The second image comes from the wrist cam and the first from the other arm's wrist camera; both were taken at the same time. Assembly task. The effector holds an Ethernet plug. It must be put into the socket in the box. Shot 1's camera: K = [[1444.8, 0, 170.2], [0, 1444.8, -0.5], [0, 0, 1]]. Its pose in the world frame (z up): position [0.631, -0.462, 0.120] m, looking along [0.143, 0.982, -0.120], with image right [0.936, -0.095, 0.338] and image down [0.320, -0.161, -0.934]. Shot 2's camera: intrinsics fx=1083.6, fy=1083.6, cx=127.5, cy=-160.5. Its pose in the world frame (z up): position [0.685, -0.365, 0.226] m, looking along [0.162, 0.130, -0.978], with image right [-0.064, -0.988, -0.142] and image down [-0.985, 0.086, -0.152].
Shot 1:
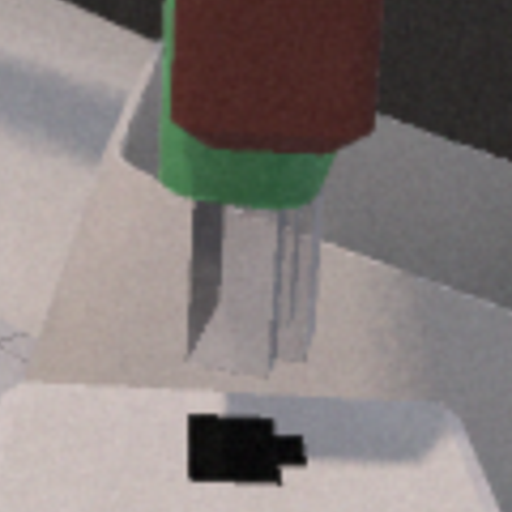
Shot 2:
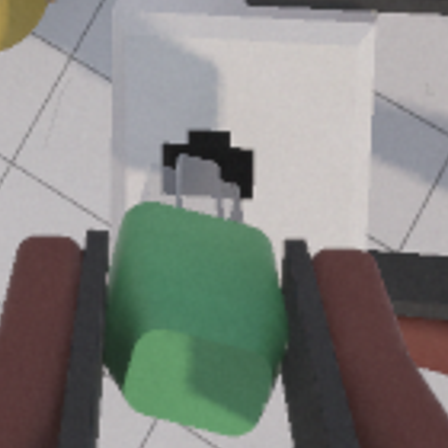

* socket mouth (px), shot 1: x=232, y=447
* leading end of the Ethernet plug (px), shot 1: x=242, y=340
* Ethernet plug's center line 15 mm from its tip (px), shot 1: x=252, y=167
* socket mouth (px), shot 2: x=207, y=171
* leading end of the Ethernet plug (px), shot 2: x=187, y=196
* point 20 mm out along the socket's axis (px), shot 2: x=196, y=247
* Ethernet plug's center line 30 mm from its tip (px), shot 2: x=195, y=339
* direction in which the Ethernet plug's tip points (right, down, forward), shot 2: [0.03, -0.15, 0.99]
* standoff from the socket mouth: 8 mm
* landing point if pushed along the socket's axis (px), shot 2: x=192, y=167
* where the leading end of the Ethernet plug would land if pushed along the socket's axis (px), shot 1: x=237, y=437
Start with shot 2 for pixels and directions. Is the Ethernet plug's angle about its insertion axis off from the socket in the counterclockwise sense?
No.
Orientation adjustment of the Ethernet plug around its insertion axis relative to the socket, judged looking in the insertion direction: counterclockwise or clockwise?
counterclockwise
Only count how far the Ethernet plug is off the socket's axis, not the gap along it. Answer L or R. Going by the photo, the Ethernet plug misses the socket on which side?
L
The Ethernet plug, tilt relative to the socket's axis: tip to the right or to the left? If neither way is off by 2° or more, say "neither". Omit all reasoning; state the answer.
left
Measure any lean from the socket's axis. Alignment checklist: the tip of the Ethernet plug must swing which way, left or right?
right
